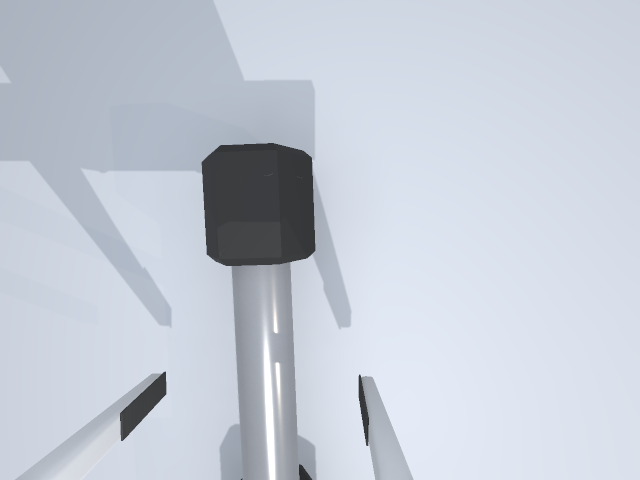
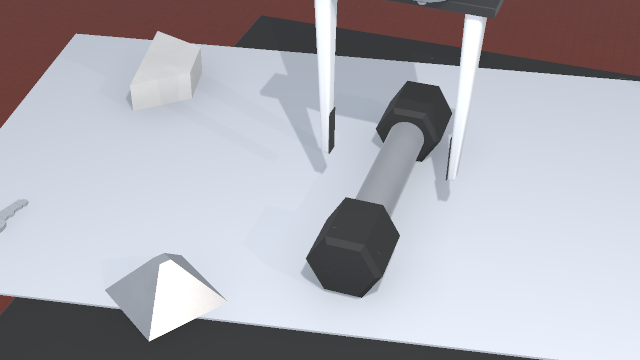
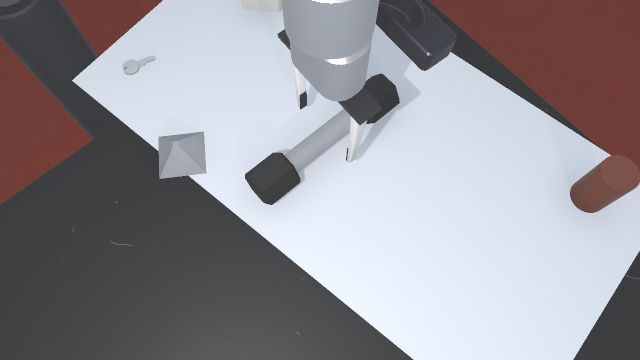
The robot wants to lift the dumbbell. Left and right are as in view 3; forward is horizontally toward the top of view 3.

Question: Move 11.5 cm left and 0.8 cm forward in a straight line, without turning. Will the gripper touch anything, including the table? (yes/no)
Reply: yes
